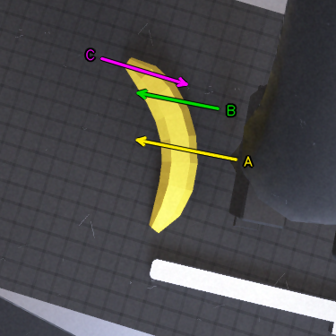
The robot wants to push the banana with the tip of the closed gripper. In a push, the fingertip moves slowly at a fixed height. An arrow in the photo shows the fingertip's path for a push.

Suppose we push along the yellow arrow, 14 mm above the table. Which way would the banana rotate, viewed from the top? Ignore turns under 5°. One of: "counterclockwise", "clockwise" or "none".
clockwise
